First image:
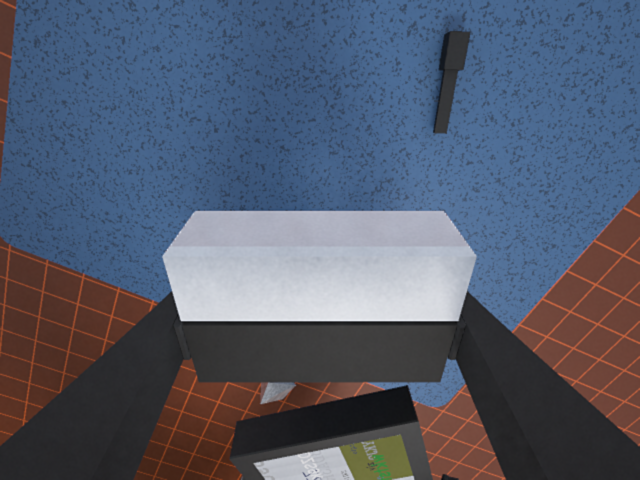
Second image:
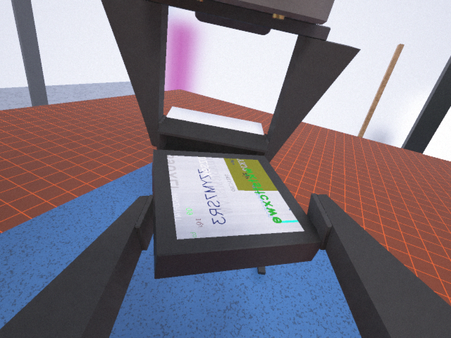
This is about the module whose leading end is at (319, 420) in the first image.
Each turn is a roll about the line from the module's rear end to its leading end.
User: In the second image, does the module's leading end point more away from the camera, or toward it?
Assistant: away

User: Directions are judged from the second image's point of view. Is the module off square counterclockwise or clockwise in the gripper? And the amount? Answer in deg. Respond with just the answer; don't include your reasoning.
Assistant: 15° clockwise

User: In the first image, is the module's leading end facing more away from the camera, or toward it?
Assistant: toward

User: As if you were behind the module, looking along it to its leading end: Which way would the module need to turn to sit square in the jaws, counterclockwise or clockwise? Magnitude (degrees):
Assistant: 15° counterclockwise
